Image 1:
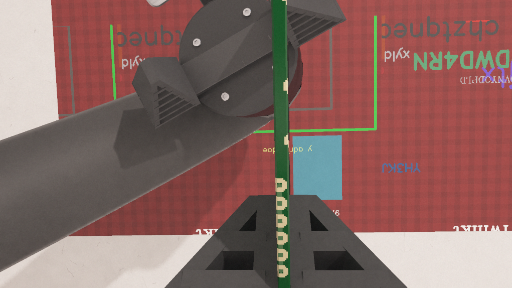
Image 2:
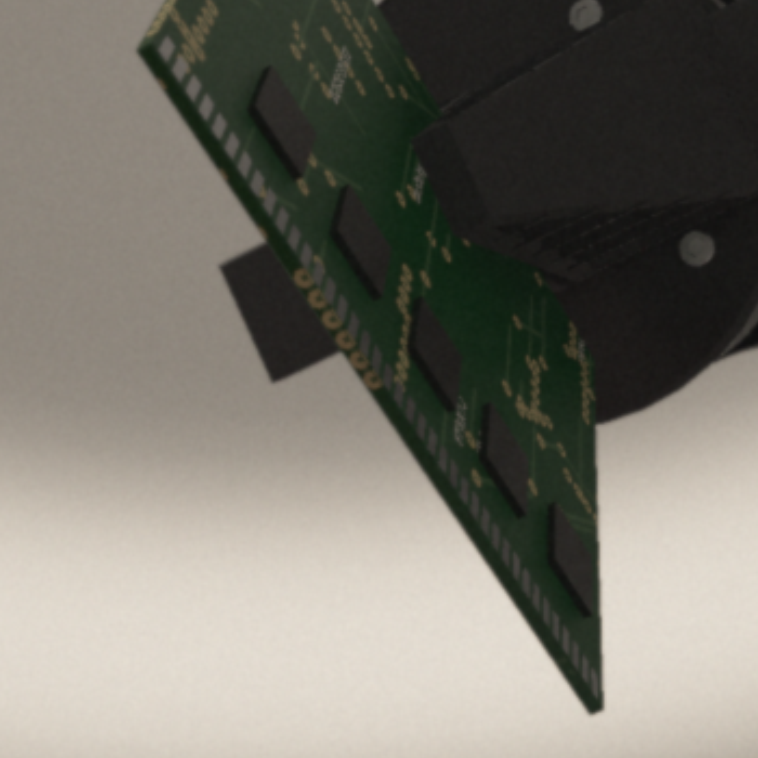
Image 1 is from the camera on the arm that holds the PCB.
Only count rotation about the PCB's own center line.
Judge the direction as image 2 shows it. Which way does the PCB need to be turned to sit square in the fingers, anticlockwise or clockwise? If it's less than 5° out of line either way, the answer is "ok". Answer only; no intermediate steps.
ok
